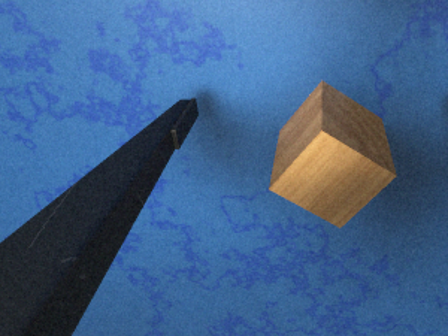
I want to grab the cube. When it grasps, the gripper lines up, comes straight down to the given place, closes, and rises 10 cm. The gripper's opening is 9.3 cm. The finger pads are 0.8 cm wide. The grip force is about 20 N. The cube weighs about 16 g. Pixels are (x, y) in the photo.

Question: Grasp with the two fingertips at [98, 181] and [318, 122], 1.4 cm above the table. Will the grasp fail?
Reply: Yes
